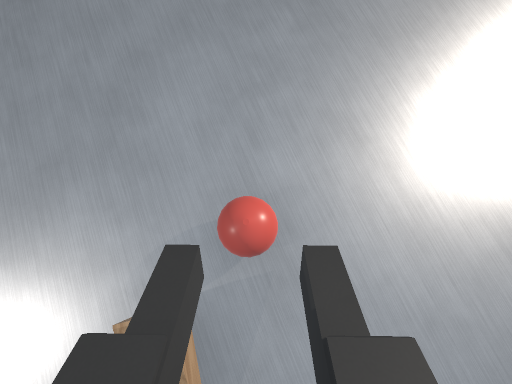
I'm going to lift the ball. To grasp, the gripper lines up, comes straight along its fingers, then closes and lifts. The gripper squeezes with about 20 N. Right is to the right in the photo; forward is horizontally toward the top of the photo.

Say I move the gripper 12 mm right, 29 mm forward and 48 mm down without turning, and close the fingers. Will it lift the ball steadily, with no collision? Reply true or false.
false
